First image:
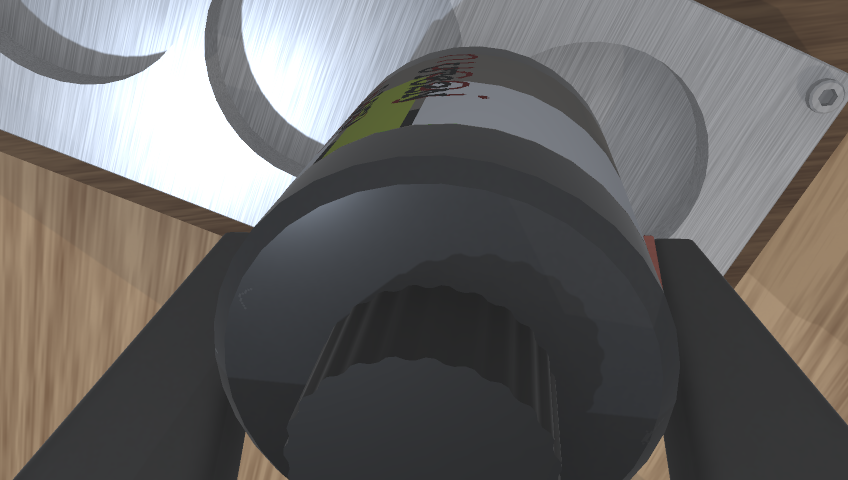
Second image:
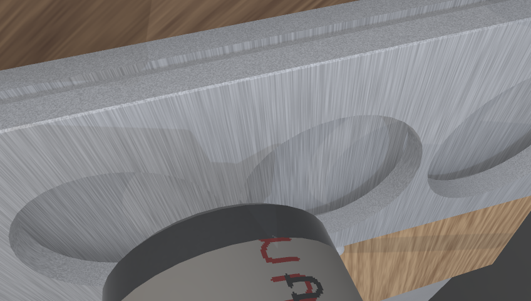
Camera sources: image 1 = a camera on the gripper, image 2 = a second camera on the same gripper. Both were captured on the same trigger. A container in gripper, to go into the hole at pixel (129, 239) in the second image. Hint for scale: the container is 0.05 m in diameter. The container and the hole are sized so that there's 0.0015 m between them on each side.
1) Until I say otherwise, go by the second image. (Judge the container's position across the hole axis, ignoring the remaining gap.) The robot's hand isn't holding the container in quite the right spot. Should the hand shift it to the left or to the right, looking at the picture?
It should shift it to the left.
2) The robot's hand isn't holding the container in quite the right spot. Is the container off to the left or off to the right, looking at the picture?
It's off to the right.
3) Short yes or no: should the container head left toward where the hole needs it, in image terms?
Yes
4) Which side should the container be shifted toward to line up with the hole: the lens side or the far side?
the far side
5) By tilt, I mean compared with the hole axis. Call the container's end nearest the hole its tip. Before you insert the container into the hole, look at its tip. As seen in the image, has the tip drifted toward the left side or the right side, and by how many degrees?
The left side, 3.8 degrees
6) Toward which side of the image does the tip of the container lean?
Left
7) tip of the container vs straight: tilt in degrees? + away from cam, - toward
+2.6°
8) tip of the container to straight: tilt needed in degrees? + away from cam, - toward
-2.6°
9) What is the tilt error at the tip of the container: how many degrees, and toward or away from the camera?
2.6° away from the camera
